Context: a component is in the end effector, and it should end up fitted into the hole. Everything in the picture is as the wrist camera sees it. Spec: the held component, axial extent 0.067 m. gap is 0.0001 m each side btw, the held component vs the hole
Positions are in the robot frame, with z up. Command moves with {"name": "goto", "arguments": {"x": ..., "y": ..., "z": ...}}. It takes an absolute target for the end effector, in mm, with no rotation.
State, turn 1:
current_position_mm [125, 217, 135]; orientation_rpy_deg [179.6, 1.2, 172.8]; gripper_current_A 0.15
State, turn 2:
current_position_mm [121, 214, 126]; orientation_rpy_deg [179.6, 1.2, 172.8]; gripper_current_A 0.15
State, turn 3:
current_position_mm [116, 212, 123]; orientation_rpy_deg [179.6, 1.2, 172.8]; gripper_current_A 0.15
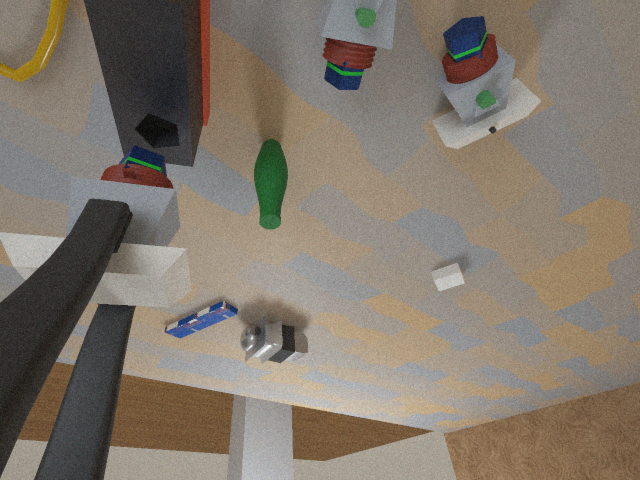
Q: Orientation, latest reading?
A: [179.6, 1.2, 172.8]
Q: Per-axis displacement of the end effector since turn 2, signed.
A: [-5, -2, -3]
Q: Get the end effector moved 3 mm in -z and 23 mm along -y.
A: {"name": "goto", "arguments": {"x": 116, "y": 189, "z": 120}}
